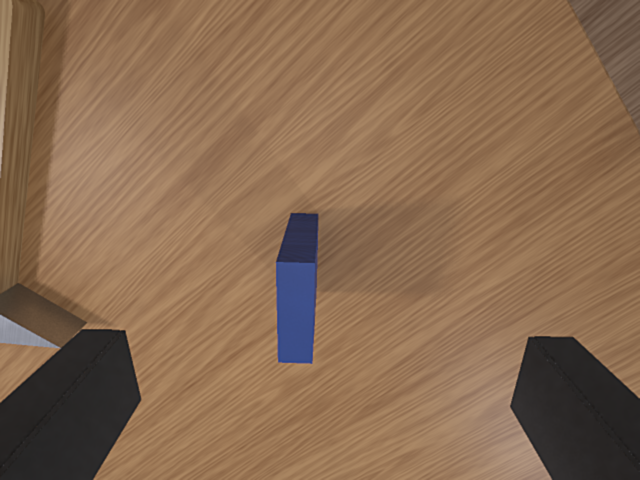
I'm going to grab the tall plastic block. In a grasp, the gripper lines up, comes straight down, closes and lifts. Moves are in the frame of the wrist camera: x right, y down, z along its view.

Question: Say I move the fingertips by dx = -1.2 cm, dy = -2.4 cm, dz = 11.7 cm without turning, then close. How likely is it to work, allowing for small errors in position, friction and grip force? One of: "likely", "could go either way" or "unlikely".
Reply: likely

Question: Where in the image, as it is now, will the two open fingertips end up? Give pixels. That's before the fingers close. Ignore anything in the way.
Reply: [221, 248] and [378, 250]

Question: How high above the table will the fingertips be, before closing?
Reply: 4.4 cm

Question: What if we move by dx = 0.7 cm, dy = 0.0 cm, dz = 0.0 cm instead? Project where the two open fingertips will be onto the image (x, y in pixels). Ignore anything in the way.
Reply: [166, 365] and [550, 372]

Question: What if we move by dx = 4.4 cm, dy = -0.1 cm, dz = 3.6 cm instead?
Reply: [326, 324] and [594, 328]
